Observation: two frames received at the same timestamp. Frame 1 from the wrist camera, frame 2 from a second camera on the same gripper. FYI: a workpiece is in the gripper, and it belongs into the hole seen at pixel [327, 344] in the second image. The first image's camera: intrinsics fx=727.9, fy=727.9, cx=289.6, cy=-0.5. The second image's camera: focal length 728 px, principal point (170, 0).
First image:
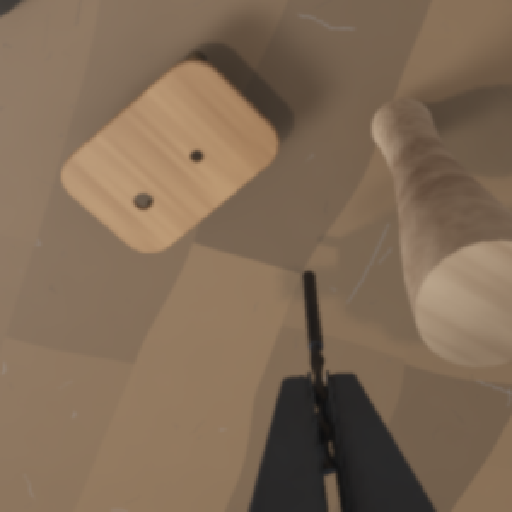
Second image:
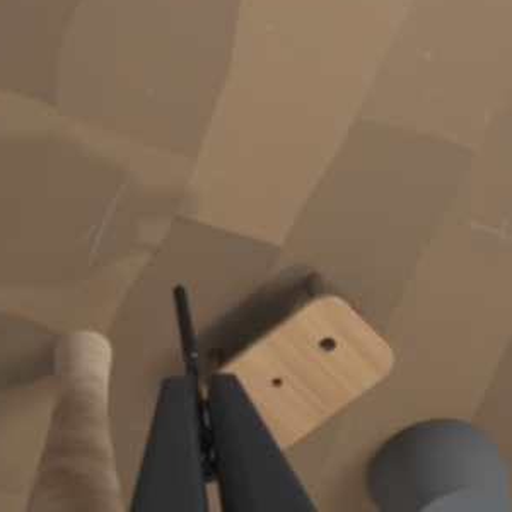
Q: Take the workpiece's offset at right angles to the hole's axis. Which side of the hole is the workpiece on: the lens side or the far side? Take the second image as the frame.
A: the lens side
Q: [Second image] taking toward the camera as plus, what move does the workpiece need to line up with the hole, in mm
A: -30 mm
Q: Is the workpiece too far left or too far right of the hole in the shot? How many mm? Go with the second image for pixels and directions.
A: Left, 33 mm
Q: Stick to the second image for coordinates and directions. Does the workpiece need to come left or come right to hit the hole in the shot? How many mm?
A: Right, 33 mm
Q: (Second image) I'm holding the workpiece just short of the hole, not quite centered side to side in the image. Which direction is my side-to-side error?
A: Leftward.
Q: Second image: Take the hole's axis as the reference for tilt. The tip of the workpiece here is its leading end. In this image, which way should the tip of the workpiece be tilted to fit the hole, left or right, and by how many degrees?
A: Right, 2 degrees
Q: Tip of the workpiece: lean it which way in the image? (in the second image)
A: Right
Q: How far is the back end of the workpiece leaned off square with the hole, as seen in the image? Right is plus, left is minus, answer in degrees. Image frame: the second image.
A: 2°
